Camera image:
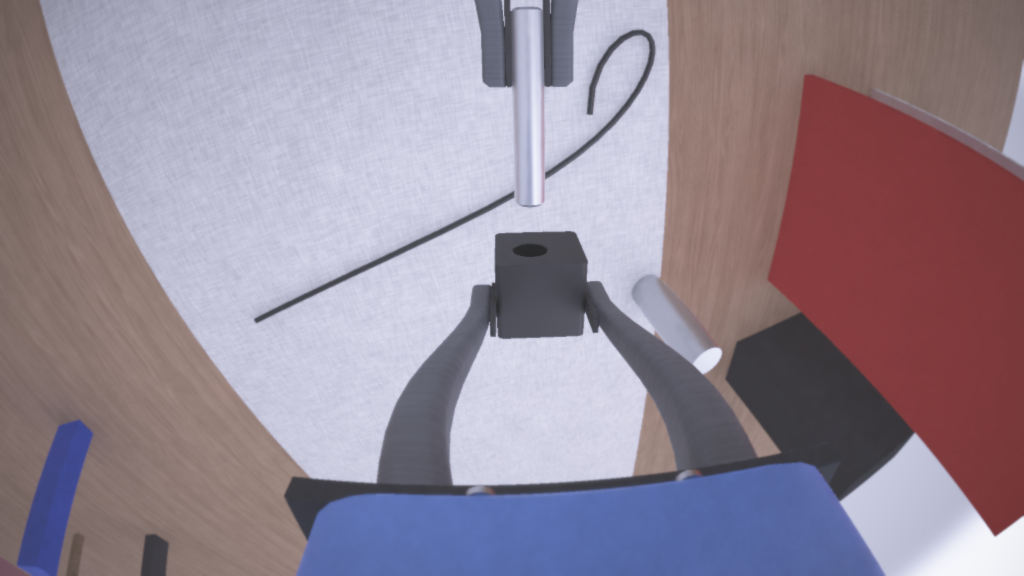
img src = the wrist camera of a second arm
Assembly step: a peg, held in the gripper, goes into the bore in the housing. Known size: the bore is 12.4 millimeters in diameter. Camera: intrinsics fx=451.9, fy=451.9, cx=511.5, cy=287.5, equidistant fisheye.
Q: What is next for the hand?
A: It's lined up and straight, so guide it straight in.

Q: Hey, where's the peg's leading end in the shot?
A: (529, 203)

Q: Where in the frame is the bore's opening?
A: (530, 249)

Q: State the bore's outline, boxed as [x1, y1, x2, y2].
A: [512, 243, 547, 256]

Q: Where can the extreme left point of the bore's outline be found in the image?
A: (512, 249)

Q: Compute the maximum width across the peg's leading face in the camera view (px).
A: 24

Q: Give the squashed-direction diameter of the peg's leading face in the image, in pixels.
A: 7

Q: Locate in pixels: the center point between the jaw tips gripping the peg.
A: (528, 86)

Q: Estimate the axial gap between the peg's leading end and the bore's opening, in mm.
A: 17.1

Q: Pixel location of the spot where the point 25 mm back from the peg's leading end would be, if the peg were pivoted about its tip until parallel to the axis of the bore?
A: (528, 131)

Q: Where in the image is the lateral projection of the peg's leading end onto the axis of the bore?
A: (529, 203)

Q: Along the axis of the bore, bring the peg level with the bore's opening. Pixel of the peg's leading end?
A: (530, 249)
